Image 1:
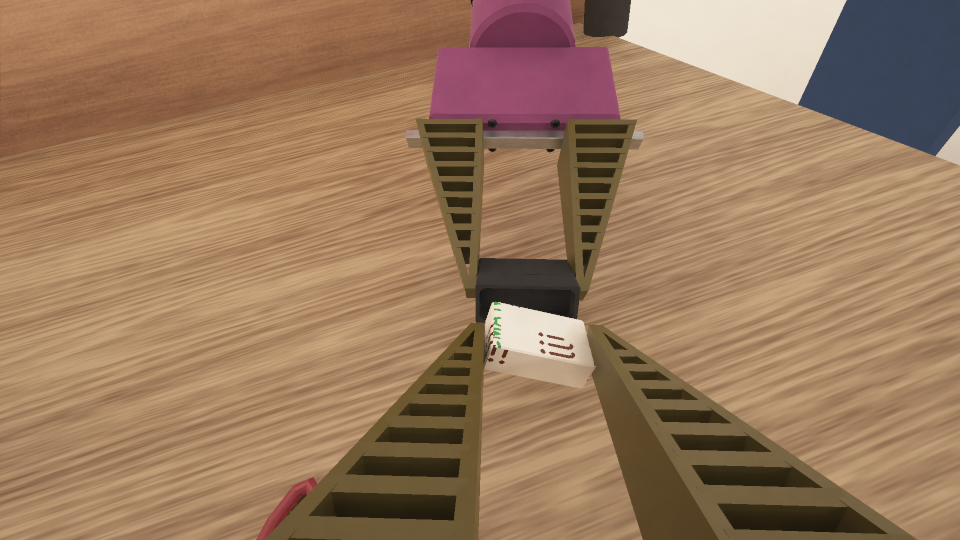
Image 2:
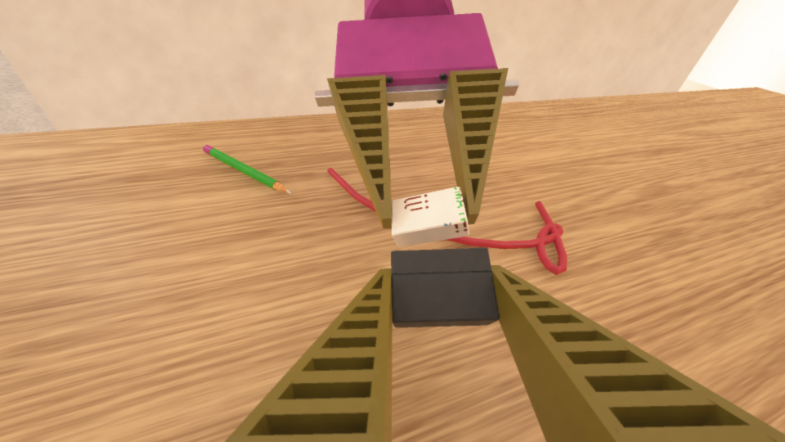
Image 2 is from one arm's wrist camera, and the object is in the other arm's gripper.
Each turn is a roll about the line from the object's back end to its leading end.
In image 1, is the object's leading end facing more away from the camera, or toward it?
Away
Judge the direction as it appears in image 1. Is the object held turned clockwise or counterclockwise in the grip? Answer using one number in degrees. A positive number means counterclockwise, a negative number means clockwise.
-14
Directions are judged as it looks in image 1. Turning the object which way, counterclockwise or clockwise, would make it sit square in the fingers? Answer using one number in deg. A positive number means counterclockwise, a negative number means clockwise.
14
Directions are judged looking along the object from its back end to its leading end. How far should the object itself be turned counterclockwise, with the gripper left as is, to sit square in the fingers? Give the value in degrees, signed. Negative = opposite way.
14
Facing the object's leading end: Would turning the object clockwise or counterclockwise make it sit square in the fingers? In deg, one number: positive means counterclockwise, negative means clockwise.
-14
